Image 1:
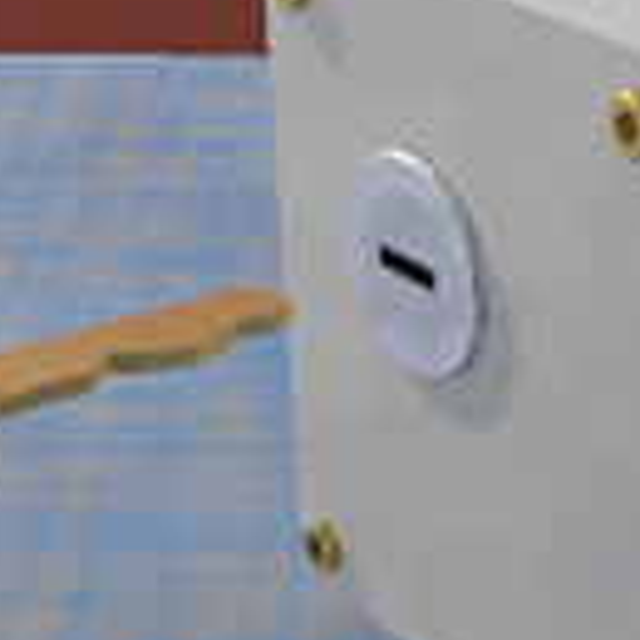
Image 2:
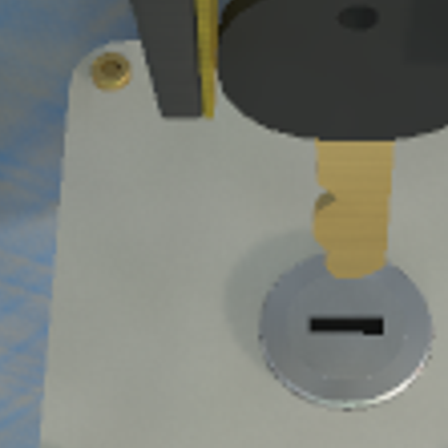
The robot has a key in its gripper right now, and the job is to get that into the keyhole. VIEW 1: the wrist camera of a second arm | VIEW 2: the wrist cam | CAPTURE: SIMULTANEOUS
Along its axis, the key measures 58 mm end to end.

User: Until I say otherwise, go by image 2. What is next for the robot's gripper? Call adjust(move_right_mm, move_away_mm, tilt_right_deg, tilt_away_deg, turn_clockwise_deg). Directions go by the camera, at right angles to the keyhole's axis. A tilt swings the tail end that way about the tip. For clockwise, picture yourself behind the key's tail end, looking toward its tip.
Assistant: adjust(0.2, -0.1, 0, 0, 0)
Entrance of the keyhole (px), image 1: [407, 268]
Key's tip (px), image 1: [285, 304]
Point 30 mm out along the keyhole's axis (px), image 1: [117, 350]
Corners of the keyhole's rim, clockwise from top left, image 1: [379, 241], [436, 271], [436, 295], [380, 265]
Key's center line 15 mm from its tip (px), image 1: [135, 347]
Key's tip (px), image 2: [347, 271]
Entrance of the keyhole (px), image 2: [345, 325]
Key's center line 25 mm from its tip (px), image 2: [352, 158]
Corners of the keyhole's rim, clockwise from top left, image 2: [308, 316], [382, 317], [383, 334], [308, 333]
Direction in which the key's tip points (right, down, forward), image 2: [0.04, 0.57, 0.82]
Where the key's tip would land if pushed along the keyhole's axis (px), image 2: [344, 324]
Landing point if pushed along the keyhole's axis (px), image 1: [408, 269]
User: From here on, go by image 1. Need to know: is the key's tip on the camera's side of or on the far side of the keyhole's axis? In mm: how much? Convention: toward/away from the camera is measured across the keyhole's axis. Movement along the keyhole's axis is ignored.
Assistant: 0 mm
